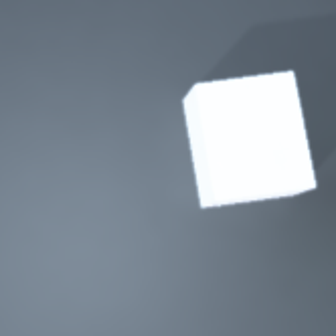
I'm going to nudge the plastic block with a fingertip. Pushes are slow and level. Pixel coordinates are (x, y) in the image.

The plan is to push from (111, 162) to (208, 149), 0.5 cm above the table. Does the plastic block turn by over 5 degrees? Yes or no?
No
